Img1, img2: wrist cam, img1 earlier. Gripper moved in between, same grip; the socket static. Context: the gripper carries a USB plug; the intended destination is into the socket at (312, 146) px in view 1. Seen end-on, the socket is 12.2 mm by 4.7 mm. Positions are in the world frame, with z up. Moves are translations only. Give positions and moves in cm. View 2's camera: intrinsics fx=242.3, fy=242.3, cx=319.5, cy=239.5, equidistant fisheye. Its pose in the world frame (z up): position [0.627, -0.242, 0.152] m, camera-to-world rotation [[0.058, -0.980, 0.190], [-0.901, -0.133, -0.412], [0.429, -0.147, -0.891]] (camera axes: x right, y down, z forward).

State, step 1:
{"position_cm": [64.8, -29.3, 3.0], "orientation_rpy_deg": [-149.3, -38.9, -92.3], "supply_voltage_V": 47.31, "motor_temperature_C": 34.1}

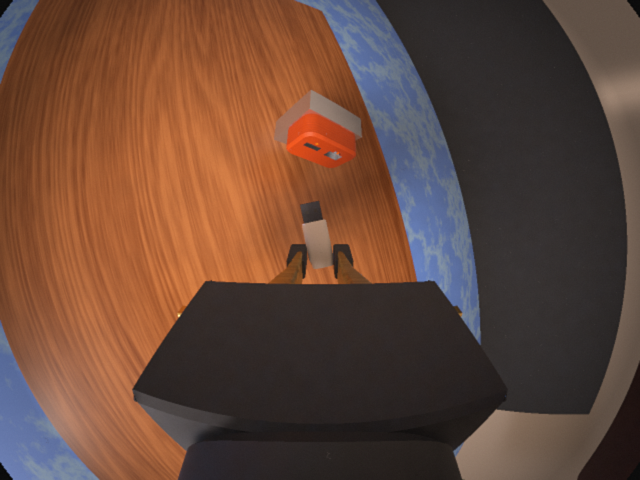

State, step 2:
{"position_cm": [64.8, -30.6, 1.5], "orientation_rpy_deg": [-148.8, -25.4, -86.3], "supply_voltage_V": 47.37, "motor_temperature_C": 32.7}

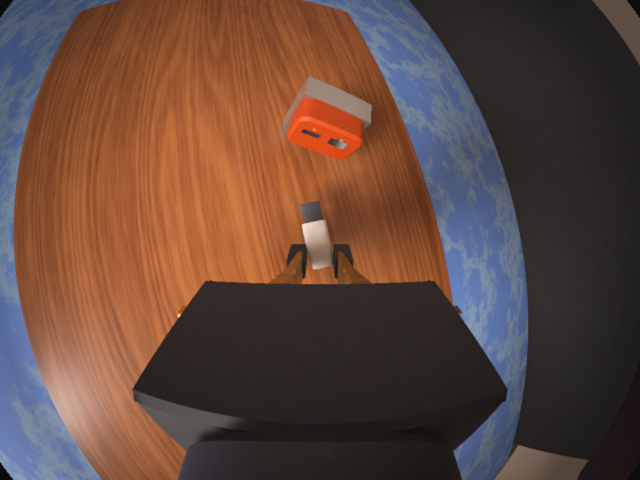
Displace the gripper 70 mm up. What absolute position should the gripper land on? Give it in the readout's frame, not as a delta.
[64.8, -30.6, 8.5]
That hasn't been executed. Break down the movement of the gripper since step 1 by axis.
[0.0, -1.3, -1.5]
